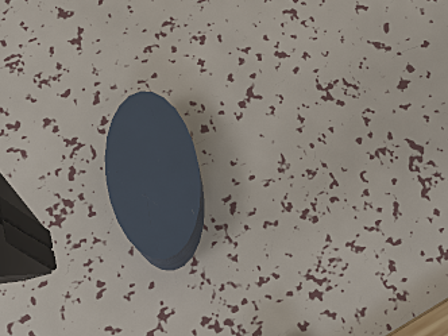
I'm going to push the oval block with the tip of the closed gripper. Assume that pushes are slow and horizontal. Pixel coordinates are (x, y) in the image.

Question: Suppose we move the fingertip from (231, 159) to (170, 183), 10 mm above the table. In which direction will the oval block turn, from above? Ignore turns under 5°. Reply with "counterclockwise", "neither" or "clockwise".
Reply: neither
